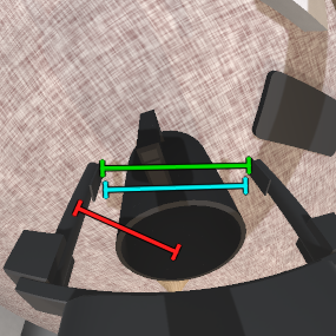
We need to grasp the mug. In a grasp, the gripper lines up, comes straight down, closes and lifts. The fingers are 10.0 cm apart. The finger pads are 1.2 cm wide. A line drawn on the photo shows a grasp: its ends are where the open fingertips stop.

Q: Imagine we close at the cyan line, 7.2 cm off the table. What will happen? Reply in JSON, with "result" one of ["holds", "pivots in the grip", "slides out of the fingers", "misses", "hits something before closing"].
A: {"result": "holds"}
